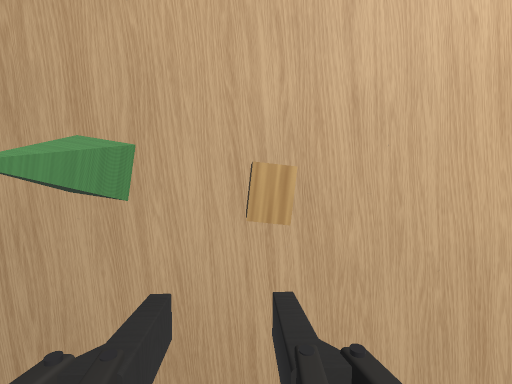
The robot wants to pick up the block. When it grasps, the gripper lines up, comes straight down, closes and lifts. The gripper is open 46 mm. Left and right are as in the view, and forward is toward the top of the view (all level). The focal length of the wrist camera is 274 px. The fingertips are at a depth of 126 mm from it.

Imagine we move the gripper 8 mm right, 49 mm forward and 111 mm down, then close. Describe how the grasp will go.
A finger hits the block on the way in.
